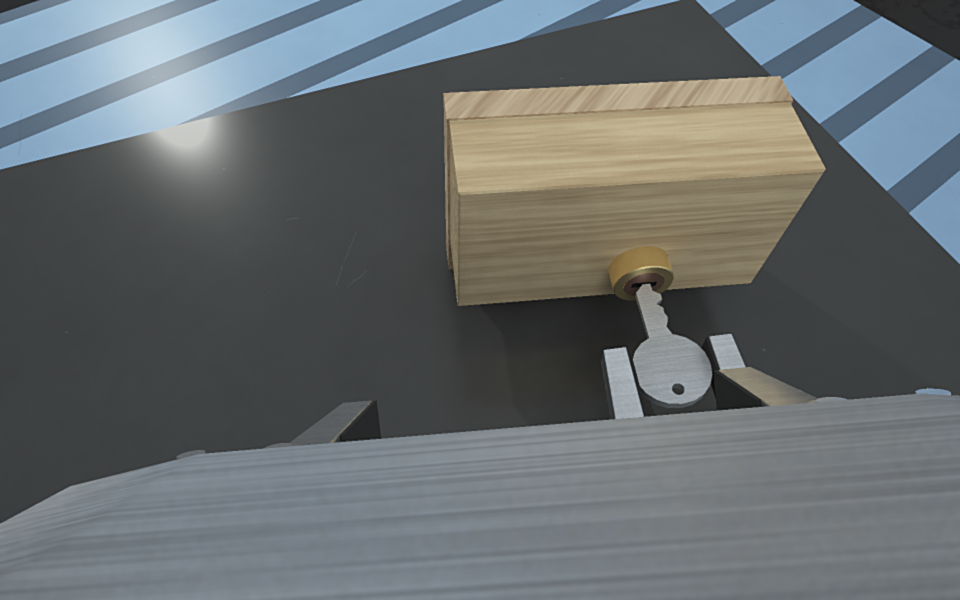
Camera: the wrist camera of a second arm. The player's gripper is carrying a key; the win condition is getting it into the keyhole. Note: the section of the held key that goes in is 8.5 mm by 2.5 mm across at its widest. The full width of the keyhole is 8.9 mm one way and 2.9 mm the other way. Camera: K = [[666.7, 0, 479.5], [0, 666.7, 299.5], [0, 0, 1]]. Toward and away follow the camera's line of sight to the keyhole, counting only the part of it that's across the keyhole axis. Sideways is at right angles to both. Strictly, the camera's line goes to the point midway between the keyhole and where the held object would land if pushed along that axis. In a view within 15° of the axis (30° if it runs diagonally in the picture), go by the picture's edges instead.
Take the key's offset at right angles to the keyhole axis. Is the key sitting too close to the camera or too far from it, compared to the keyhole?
Too close

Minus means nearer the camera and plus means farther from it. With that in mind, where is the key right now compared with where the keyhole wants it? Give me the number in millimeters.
-1.0 mm
